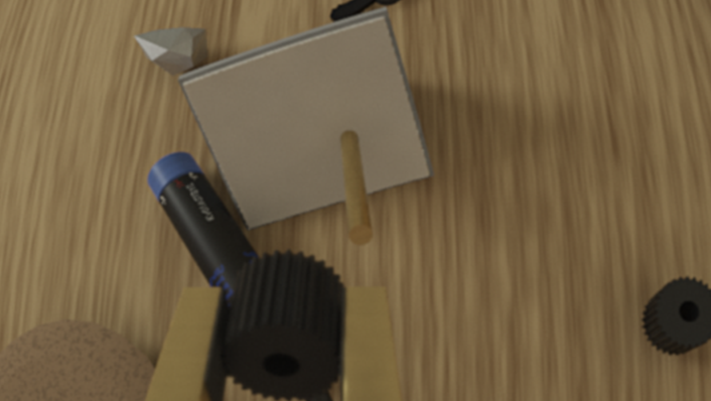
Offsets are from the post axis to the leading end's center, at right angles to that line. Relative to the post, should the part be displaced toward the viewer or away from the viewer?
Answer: Away from the viewer

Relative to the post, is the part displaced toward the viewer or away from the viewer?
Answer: Toward the viewer

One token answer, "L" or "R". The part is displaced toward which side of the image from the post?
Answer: L

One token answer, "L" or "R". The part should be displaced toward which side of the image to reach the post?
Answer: R

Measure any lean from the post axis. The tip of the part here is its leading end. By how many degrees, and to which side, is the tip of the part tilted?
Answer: 4.1° to the right

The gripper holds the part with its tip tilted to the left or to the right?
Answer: The tip is tilted to the right.

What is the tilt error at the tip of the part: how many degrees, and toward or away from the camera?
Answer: 6.6° toward the camera

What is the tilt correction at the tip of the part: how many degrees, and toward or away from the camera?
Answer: 6.6° away from the camera
